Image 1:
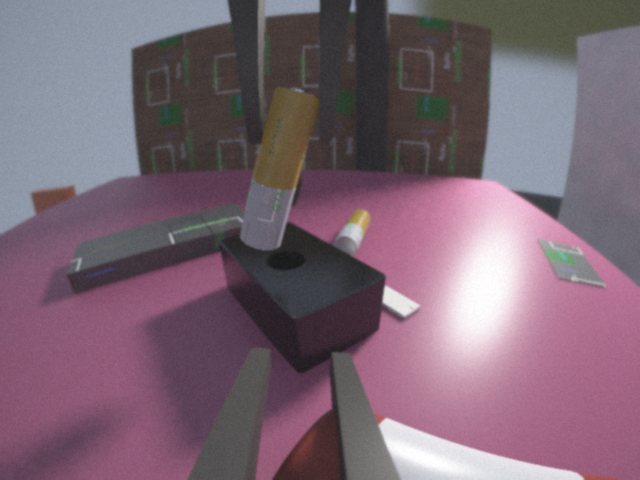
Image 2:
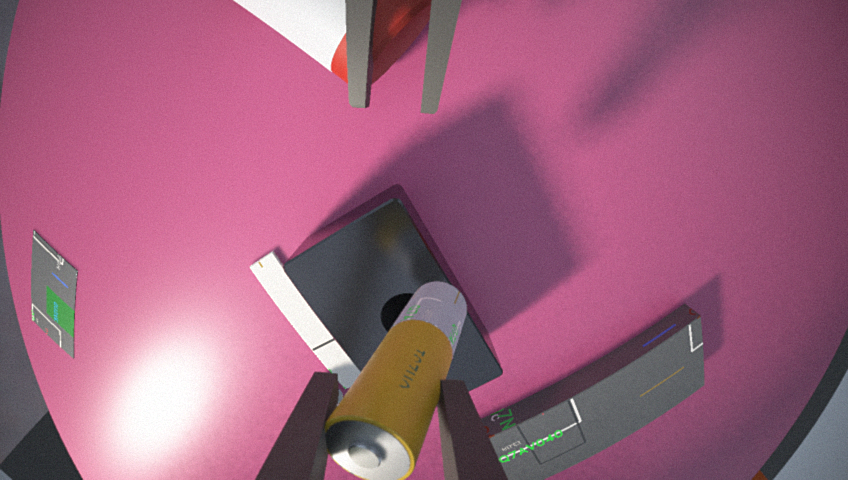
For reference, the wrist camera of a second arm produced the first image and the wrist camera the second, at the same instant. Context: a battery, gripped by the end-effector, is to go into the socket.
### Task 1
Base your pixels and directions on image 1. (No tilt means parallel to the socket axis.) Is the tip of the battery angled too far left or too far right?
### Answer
Too far left

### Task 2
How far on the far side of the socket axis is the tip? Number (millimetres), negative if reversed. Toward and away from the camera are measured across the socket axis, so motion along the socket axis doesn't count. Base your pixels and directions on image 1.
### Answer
-13
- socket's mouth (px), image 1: (285, 260)
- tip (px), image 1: (260, 240)
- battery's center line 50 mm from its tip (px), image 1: (288, 128)
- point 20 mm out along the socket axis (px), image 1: (283, 223)
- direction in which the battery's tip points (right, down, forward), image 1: [-0.29, 0.87, 0.39]
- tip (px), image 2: (439, 307)
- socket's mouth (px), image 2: (407, 316)
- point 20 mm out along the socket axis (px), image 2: (407, 345)
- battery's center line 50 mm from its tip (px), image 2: (391, 404)
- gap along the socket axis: 18 mm
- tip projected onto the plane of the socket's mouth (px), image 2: (434, 284)
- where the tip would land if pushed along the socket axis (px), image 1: (264, 275)

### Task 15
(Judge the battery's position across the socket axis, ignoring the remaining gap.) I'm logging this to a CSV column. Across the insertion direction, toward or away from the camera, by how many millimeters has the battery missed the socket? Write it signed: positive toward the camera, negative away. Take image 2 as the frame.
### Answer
13

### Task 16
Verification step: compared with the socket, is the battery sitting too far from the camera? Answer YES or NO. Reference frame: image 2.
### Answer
NO
